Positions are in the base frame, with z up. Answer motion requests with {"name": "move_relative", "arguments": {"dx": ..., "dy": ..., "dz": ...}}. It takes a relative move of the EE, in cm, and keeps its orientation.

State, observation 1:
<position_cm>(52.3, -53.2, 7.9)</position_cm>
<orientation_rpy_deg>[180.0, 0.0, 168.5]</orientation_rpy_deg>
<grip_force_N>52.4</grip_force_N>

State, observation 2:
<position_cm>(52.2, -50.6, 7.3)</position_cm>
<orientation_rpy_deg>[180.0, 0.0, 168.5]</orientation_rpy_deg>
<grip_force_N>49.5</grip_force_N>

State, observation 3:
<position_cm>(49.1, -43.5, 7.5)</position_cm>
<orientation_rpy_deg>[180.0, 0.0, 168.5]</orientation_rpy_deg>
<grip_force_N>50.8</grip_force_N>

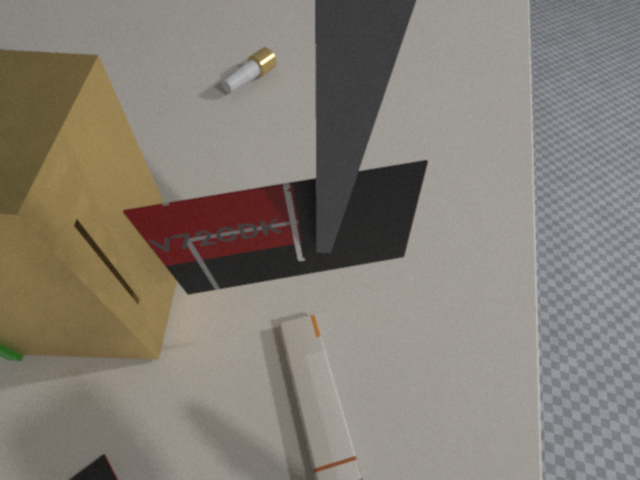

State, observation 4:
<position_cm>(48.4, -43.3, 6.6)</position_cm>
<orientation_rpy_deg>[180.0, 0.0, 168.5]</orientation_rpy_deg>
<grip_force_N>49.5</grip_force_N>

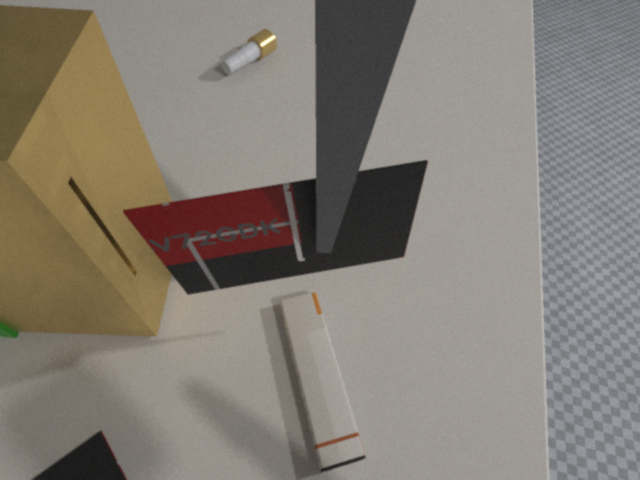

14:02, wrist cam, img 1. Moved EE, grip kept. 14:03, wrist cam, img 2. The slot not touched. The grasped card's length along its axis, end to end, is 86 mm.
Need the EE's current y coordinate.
-43.3
